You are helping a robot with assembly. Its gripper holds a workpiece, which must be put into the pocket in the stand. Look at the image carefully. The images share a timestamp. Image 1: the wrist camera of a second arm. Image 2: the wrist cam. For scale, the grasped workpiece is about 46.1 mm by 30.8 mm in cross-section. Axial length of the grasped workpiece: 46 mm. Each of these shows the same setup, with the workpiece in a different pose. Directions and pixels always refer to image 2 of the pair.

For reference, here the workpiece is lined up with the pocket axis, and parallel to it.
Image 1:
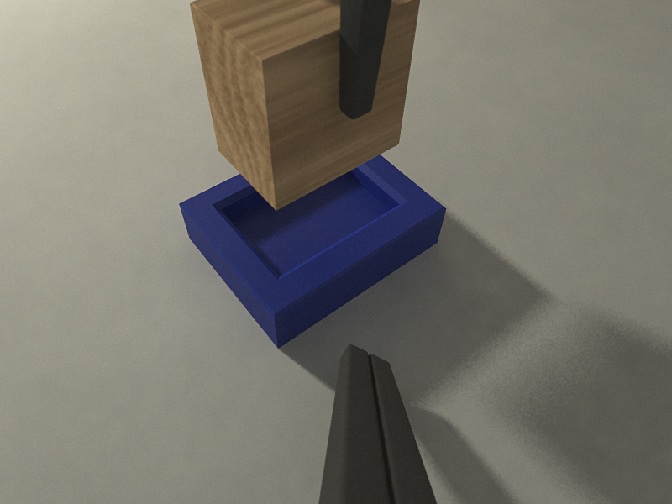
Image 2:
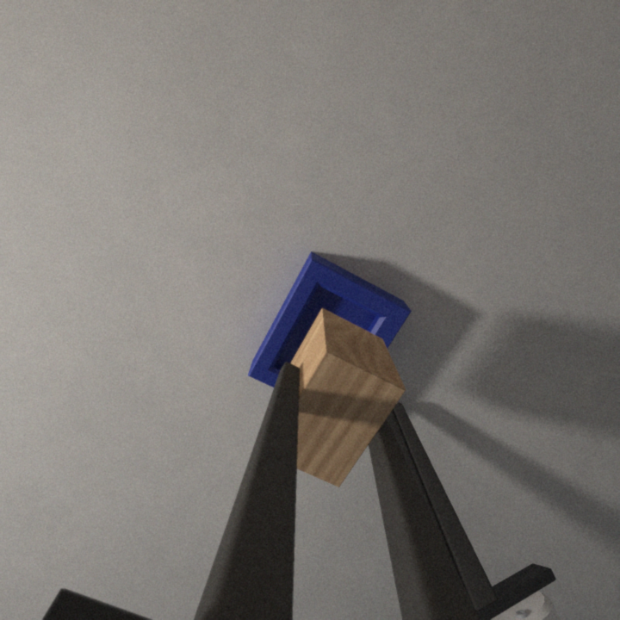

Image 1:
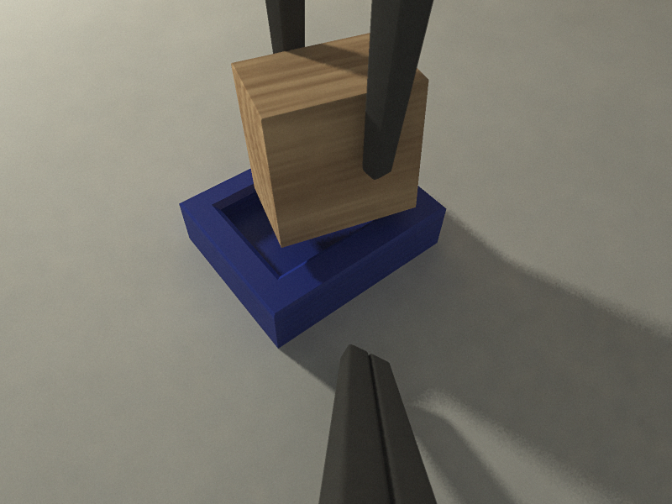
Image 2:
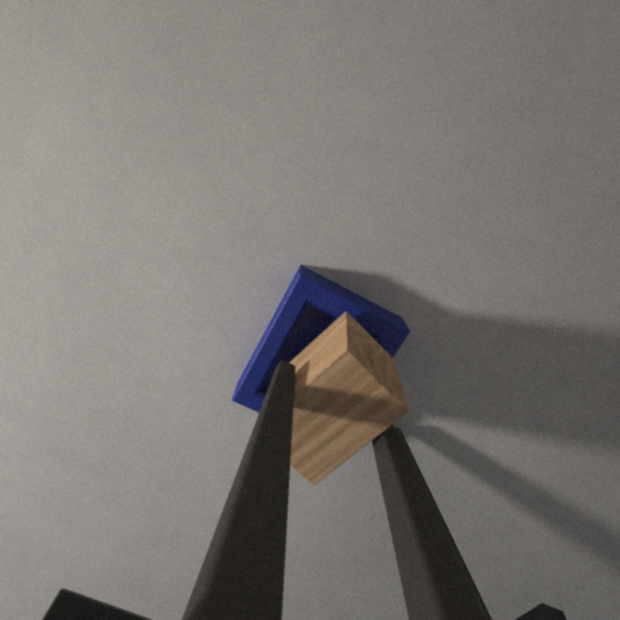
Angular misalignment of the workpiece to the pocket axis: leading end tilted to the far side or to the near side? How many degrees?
3° to the far side
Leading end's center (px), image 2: (332, 367)
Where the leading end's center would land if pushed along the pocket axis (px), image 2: (332, 363)
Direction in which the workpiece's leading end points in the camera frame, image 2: [0.08, -0.27, 0.96]
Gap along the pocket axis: 4.1 mm

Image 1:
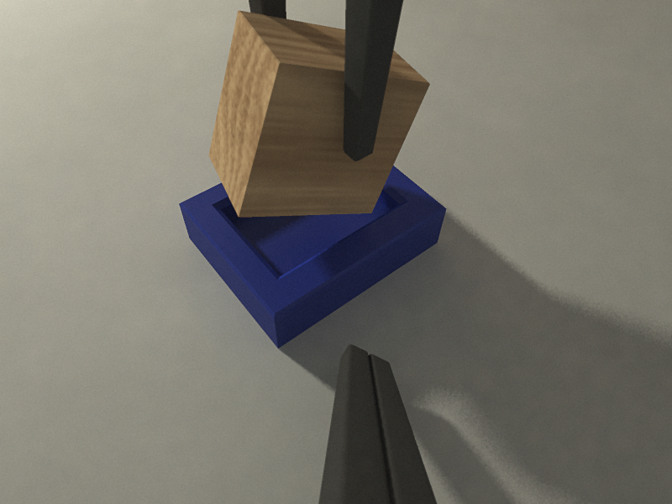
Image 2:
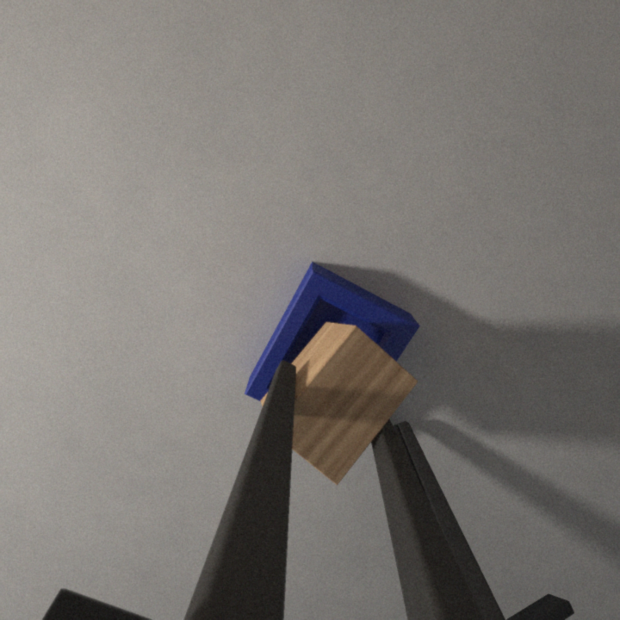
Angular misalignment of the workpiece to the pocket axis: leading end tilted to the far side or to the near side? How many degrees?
17° to the far side
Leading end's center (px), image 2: (318, 382)
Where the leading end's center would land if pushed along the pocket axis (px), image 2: (318, 371)
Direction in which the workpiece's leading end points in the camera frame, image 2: [-0.19, 0.00, 0.98]
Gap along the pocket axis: 11.3 mm

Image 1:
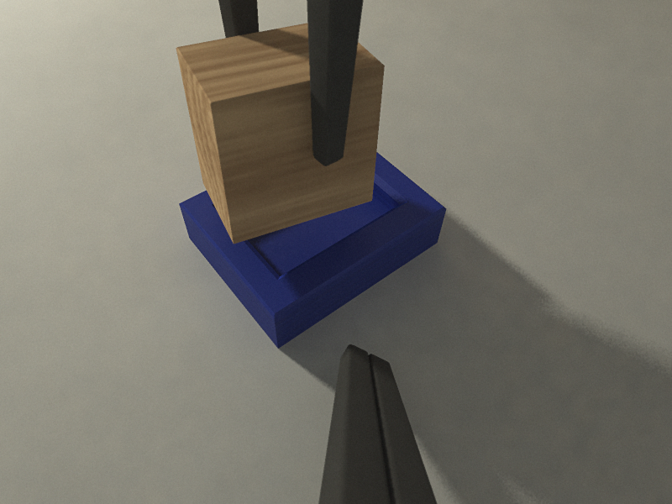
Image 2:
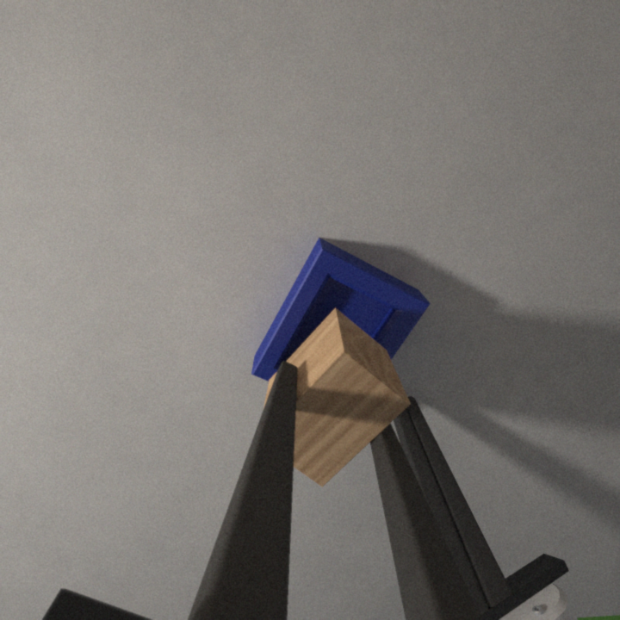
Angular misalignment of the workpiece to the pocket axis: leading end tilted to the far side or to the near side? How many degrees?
5° to the far side
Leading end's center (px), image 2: (327, 364)
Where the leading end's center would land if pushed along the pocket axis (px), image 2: (325, 354)
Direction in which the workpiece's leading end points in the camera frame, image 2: [0.00, -0.31, 0.95]
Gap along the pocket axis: 9.9 mm
